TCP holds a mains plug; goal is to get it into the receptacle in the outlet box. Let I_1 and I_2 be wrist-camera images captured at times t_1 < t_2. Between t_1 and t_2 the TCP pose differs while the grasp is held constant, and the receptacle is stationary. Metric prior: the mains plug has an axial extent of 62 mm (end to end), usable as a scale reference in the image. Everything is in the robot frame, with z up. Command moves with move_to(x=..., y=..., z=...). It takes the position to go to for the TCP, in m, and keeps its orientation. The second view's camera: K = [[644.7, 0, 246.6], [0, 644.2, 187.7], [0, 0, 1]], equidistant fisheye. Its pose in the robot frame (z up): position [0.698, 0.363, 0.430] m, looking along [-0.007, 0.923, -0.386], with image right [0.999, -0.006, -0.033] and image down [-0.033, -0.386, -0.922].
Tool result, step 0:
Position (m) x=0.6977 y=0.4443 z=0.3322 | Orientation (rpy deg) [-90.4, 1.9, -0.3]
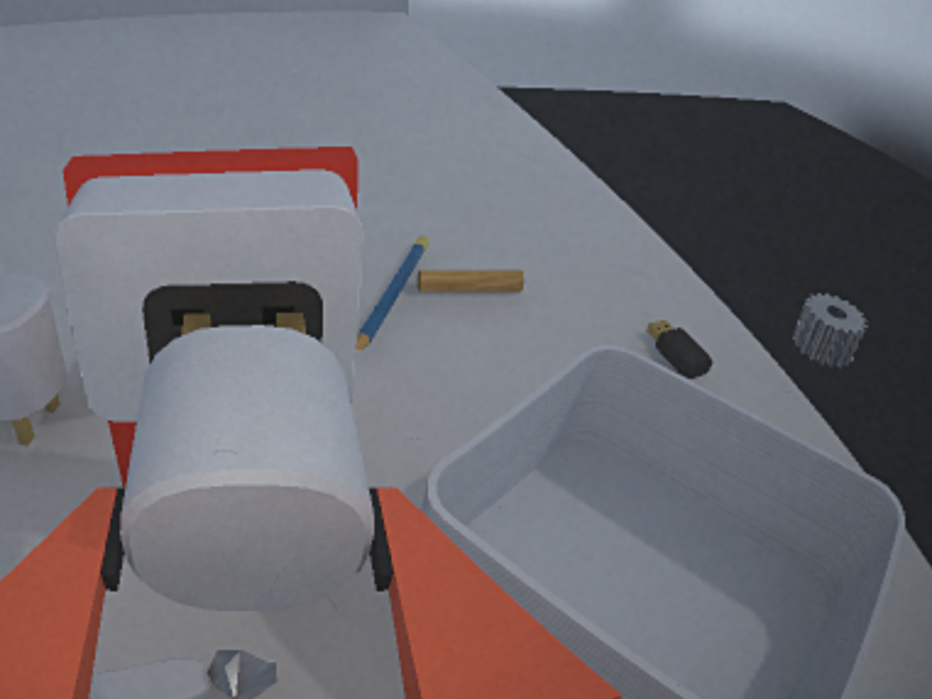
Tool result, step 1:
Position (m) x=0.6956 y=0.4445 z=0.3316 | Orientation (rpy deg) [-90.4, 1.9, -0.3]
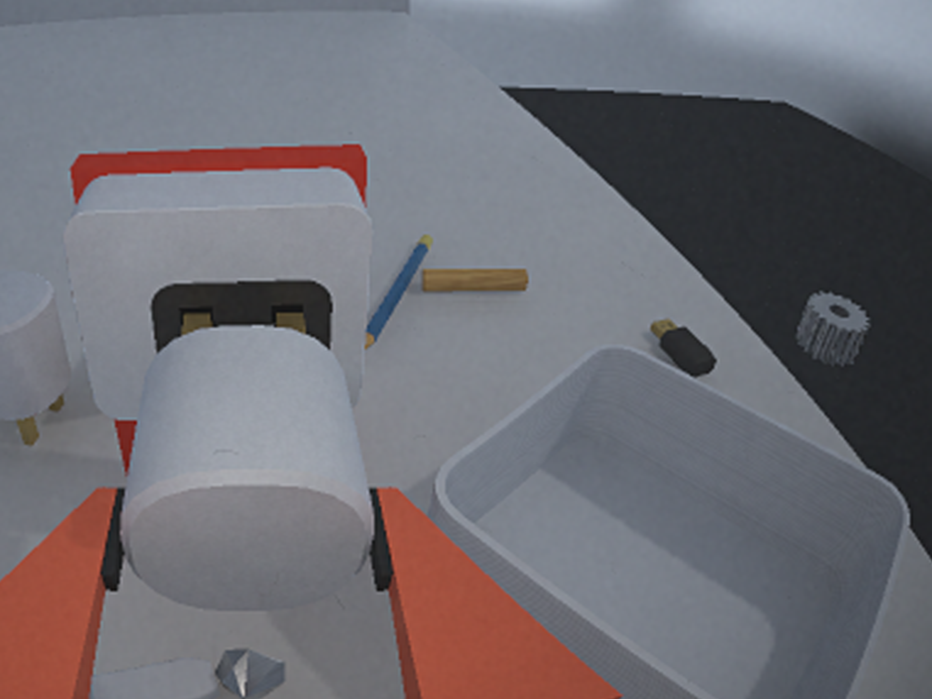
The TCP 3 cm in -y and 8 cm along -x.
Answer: move_to(x=0.6156, y=0.4145, z=0.3316)
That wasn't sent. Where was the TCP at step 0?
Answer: x=0.6977 y=0.4443 z=0.3322
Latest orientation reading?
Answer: [-90.4, 1.9, -0.3]
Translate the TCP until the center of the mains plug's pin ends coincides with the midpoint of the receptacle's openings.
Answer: move_to(x=0.6954, y=0.4461, z=0.3313)
